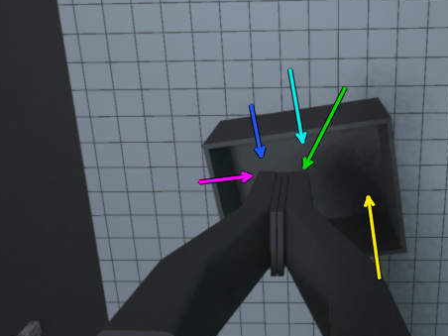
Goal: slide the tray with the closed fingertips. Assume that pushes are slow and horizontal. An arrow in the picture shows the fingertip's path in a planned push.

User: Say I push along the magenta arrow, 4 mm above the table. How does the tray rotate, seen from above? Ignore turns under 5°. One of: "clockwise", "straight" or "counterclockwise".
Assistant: straight

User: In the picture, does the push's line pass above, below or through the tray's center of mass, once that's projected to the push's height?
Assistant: Through it

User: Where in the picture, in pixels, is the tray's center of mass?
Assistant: (307, 178)
